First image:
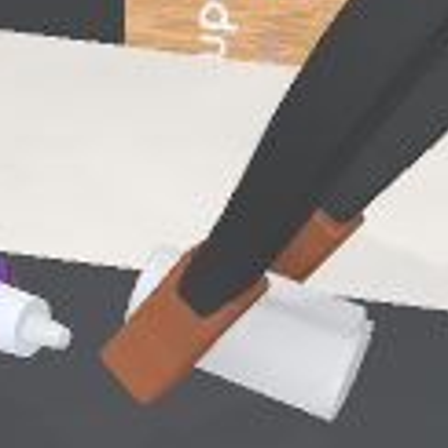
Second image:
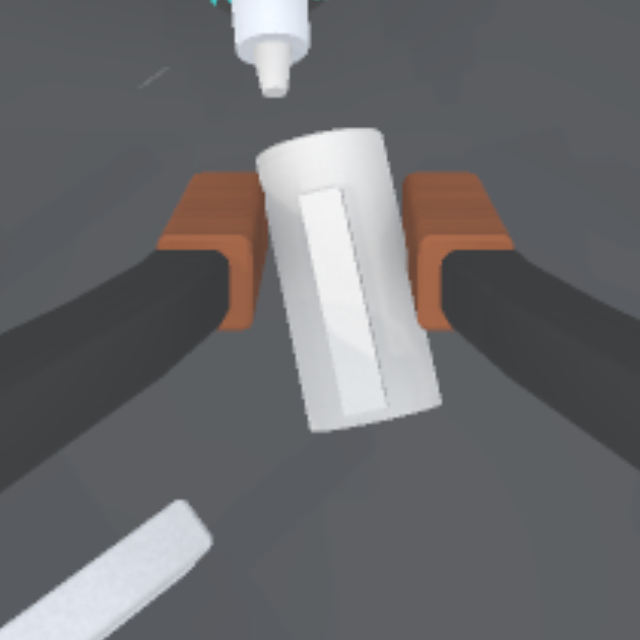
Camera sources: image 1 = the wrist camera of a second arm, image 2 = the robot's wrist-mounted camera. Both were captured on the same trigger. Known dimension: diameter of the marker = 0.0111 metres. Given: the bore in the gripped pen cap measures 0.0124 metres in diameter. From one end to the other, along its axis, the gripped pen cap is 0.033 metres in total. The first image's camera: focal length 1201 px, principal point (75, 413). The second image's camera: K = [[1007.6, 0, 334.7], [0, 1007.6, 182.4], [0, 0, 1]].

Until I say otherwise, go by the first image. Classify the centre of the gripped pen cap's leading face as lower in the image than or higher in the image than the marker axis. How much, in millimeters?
11.0 mm higher
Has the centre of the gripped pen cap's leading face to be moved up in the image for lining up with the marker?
no
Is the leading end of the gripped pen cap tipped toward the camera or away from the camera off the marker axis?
toward
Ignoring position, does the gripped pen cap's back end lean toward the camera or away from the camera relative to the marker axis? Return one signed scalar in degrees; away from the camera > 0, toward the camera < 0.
13
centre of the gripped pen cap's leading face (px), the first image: (147, 291)
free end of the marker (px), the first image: (64, 338)
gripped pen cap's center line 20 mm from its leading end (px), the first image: (267, 338)
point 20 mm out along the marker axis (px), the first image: (171, 374)
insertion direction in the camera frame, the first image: [-0.82, -0.30, 0.49]
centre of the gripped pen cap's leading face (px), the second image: (318, 145)
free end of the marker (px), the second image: (274, 92)
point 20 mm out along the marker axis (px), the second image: (282, 232)
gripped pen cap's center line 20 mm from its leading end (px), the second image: (352, 305)
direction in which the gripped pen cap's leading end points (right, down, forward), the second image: [-0.21, -0.97, 0.16]
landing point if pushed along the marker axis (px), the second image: (312, 57)
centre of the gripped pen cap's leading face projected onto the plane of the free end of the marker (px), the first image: (82, 272)
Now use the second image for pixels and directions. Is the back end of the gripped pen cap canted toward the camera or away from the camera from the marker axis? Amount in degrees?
11° away
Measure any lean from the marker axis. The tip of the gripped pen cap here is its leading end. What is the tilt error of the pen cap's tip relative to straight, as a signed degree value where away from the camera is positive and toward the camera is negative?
-11°
